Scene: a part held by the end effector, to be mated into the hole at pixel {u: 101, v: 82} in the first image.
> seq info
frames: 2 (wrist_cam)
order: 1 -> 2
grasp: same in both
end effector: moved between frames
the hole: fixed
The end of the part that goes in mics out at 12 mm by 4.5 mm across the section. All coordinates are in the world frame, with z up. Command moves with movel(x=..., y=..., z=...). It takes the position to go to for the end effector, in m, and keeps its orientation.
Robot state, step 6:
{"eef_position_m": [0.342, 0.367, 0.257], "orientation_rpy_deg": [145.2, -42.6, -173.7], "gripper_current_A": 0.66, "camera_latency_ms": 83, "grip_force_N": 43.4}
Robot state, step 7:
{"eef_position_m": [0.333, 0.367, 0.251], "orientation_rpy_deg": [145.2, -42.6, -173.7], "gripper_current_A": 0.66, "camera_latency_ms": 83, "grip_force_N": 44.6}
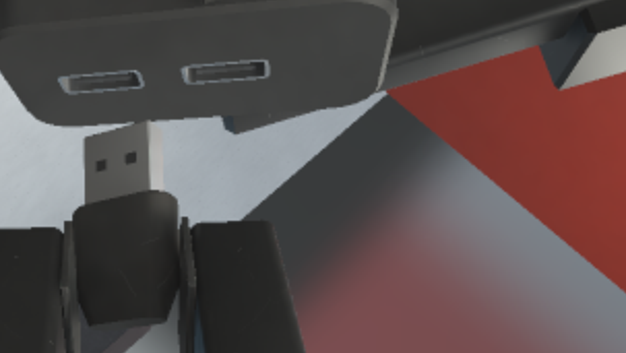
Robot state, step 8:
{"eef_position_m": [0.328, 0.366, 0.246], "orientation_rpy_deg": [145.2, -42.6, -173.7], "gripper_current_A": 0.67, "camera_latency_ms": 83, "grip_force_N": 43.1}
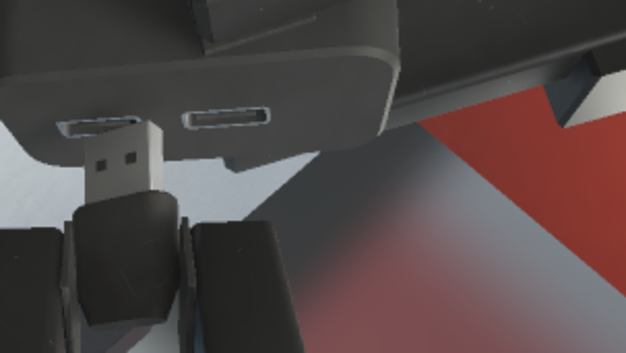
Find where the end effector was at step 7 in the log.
[0.333, 0.367, 0.251]
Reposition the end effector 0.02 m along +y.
movel(x=0.328, y=0.386, z=0.246)
